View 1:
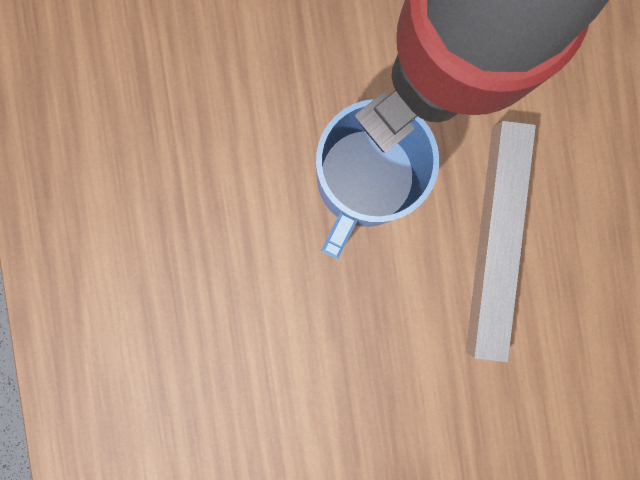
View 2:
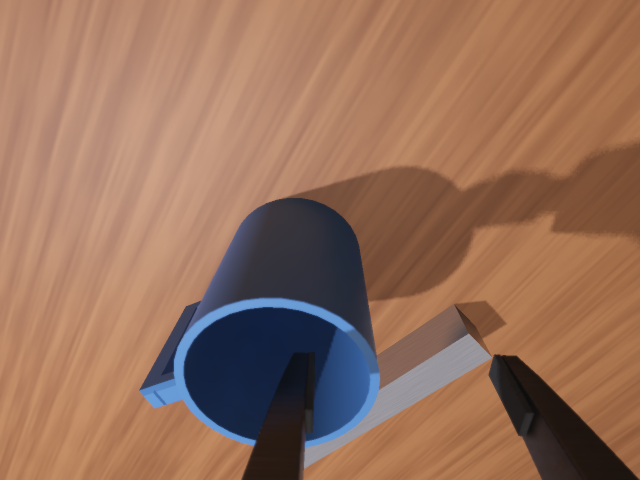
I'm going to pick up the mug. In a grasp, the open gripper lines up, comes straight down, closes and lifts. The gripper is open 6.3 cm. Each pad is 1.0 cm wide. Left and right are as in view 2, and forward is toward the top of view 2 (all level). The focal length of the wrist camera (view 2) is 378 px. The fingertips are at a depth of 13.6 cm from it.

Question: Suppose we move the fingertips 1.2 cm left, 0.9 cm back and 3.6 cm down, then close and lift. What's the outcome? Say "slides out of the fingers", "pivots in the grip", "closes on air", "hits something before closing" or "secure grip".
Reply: secure grip

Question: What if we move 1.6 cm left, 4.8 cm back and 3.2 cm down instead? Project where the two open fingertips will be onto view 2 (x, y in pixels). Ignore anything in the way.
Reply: (286, 387) and (414, 389)

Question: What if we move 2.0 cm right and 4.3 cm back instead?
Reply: (363, 440) and (518, 442)
